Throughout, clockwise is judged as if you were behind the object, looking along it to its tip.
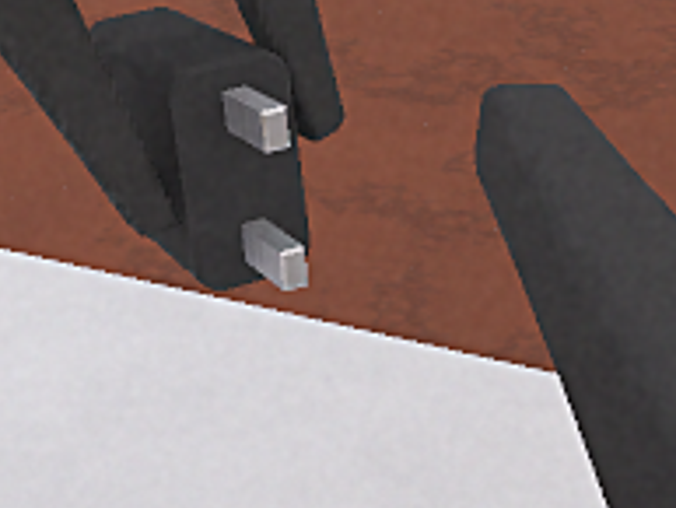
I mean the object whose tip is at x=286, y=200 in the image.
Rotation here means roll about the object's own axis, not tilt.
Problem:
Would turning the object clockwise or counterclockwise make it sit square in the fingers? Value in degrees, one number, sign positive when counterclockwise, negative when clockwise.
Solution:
-17
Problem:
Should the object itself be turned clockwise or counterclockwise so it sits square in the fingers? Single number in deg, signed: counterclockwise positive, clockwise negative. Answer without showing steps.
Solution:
-17
